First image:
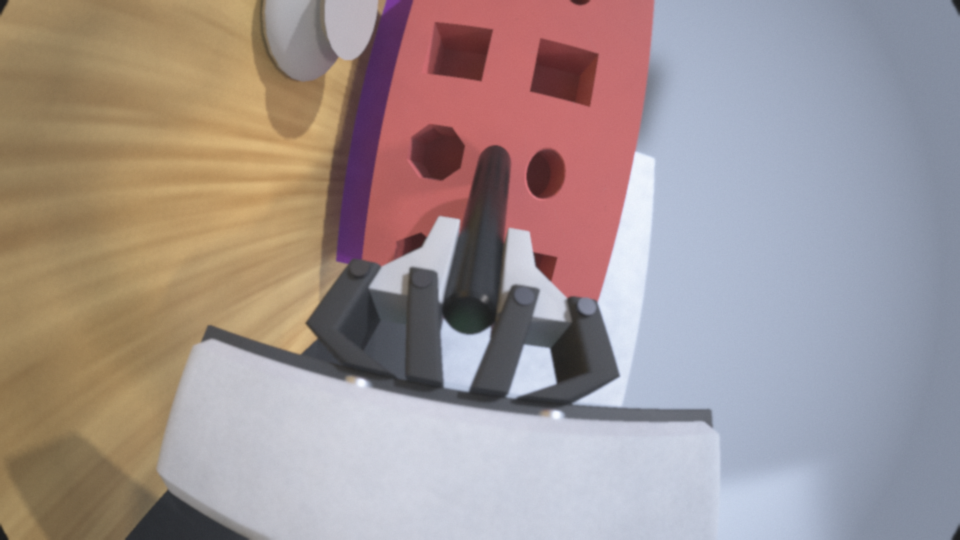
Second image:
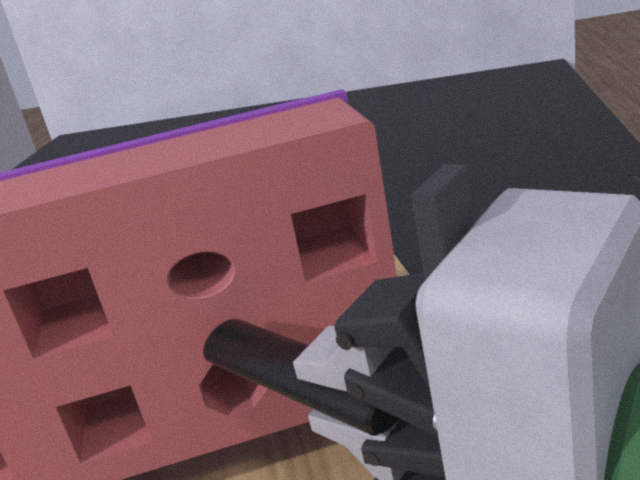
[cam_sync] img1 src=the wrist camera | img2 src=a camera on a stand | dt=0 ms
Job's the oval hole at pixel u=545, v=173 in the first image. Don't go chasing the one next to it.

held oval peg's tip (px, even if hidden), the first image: (494, 165)
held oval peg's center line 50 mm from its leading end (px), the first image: (478, 258)
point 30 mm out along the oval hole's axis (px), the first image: (560, 171)
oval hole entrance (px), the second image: (201, 275)
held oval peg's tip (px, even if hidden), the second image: (223, 339)
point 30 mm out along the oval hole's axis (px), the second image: (209, 321)
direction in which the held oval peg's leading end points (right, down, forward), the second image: [-0.72, -0.16, 0.67]
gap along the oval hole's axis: 7.6 mm
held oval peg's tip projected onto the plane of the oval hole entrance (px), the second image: (220, 328)
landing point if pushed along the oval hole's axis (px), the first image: (493, 166)
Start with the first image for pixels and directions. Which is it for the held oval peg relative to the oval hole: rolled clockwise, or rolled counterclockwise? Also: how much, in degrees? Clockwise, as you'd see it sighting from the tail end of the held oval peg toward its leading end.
counterclockwise, 2°
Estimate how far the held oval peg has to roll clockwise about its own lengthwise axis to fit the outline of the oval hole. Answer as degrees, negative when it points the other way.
+2
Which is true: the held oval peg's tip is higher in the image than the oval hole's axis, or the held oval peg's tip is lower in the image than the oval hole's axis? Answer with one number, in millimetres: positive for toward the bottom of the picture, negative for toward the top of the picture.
-2.8
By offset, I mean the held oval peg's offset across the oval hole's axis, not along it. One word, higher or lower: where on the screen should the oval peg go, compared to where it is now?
lower
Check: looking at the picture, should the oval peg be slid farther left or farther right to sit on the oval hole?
Farther right
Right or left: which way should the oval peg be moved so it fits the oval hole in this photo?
right
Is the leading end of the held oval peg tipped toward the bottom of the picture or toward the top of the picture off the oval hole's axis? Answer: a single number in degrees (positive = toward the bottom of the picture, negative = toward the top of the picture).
-34
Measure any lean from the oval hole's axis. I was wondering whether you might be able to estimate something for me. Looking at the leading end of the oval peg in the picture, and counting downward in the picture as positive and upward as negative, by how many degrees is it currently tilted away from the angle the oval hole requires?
-34°
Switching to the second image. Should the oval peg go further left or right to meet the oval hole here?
left
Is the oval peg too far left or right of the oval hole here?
right
